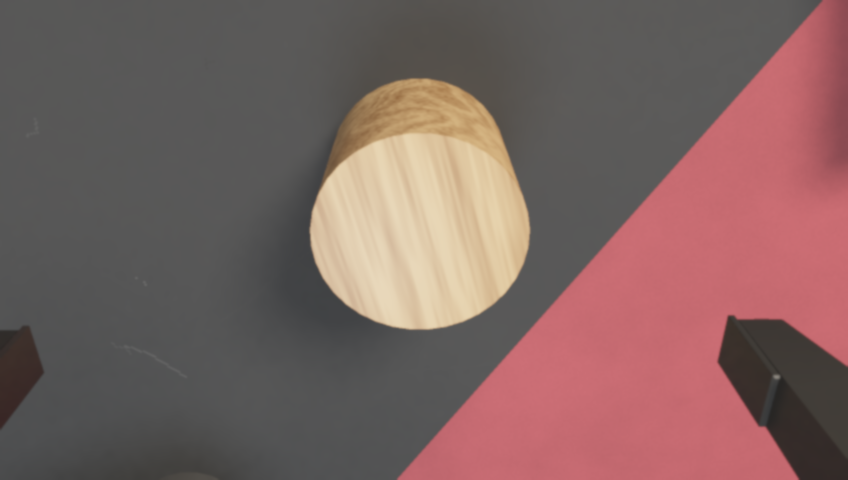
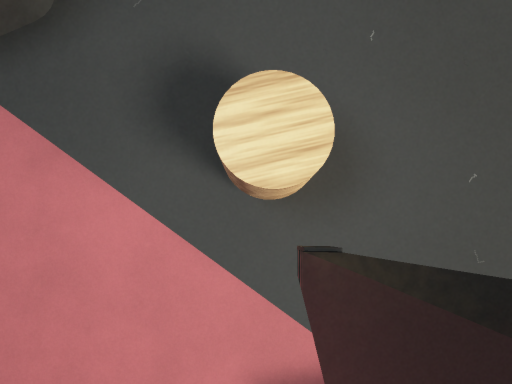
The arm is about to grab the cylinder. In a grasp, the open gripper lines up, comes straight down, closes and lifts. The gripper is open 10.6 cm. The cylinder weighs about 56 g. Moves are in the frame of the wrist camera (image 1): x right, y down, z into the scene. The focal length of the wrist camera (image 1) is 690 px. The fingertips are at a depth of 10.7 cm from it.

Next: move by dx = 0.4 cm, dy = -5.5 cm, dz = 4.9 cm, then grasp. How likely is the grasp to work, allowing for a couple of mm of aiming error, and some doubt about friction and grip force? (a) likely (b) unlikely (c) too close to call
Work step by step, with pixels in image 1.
Open fingertips: [179, 71] and [647, 65]
Their height above the table: 3.2 cm
Way in: clear.
Between the pads: nothing. They close 0.6 cm to the side of it.
Answer: b
